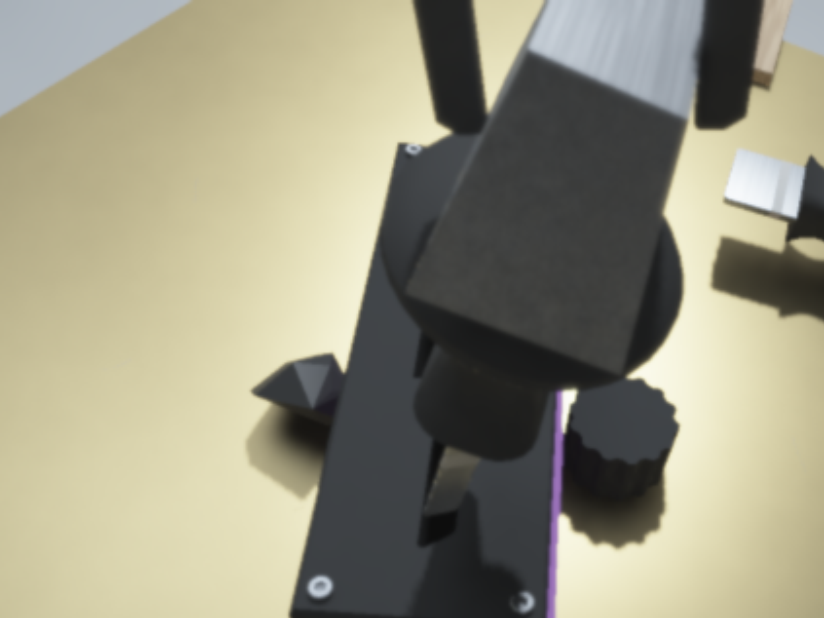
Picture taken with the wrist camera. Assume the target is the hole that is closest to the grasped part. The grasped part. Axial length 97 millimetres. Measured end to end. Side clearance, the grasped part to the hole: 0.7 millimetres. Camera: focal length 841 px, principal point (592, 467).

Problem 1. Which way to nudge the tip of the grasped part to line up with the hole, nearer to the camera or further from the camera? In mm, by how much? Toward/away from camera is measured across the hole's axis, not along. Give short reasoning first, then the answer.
Lower end at (458, 459), hole at (443, 481)
Gap along the axis ≈ 13.9 mm
Pushed straight in, it lands at (457, 494)
Its miss has a component of 13.3 px nearer to the camera
Scale that way ≈ 3.79 px/mm
Offset = 13.3 / 3.79 = 3.5 mm
Answer: 3.5 mm further

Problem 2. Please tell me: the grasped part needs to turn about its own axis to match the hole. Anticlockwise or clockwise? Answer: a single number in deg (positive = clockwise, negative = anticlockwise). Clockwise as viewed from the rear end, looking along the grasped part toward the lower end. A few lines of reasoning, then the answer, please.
Across its lower end, its midline runs from (444, 454) to (472, 464)
Matched to the hole, that would run from (444, 456) to (472, 462)
So it's rolled about 9° clockwise
Answer: -9

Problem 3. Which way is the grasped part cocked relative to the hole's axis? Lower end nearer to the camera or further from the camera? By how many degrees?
1° nearer

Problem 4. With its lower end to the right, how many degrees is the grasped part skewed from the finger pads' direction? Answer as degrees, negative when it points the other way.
-21

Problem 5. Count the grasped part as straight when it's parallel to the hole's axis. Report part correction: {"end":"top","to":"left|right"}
{"end":"top","to":"left"}
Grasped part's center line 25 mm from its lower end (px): (487, 384)
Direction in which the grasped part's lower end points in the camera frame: [-0.34, 0.55, 0.76]
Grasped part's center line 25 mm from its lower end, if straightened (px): (460, 382)
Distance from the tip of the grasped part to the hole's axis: 4.6 mm
